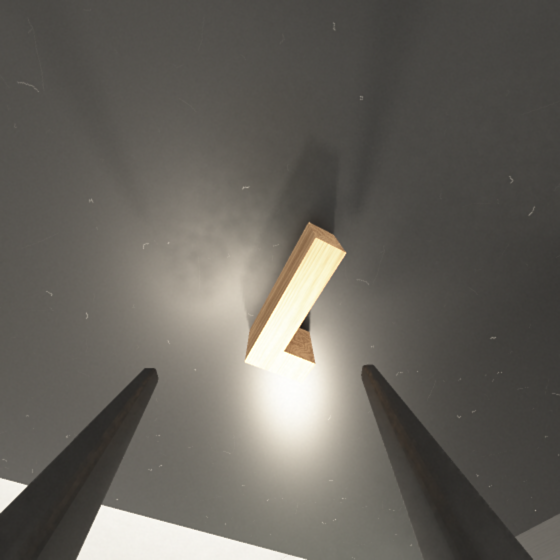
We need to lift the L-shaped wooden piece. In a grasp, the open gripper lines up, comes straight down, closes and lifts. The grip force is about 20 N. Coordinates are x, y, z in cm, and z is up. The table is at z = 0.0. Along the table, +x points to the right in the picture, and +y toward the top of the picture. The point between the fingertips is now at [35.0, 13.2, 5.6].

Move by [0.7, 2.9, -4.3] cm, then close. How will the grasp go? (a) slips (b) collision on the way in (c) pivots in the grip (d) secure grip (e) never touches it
d

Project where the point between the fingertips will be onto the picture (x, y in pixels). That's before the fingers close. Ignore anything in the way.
[273, 286]

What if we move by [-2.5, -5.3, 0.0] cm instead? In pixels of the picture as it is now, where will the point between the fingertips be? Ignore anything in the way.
[221, 439]

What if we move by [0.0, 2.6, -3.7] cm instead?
[261, 295]
